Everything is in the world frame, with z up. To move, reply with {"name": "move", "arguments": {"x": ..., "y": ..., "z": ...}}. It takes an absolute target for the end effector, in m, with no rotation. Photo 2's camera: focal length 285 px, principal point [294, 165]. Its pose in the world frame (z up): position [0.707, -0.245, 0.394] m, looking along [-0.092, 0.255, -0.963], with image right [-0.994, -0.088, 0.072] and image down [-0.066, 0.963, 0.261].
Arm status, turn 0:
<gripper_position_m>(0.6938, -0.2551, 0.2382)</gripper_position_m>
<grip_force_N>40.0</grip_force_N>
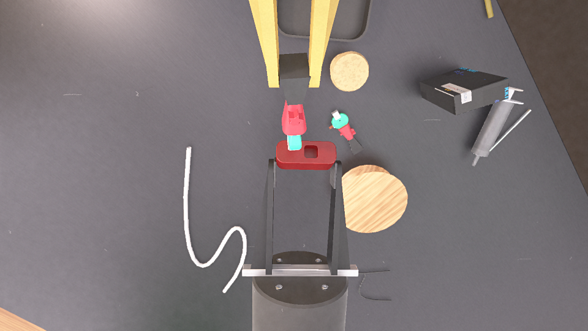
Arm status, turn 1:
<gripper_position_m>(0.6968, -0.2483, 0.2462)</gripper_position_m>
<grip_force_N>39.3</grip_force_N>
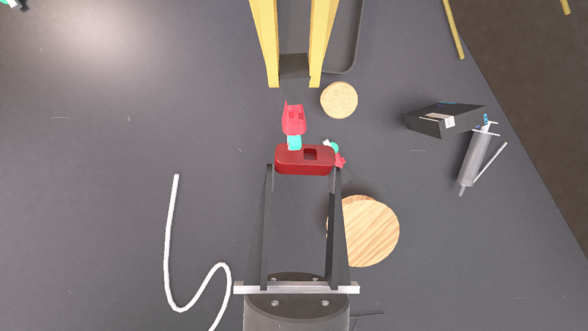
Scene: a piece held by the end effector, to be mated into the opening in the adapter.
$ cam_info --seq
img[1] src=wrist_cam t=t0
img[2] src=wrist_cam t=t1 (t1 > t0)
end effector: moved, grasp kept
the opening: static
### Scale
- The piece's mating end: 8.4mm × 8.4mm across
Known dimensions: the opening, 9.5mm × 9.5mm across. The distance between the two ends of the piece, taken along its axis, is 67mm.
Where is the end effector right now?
(0.6968, -0.2483, 0.2462)
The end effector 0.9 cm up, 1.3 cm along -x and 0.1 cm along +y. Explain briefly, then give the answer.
Now at (0.6968, -0.2483, 0.2462)
Move by (-0.0130, 0.0010, 0.0090)
x: 0.6968 - 0.0130 = 0.6838
y: -0.2483 + 0.0010 = -0.2473
z: 0.2462 + 0.0090 = 0.2552
Answer: {"name": "move", "arguments": {"x": 0.6838, "y": -0.2473, "z": 0.2552}}
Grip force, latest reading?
39.3 N
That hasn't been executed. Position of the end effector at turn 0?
(0.6938, -0.2551, 0.2382)
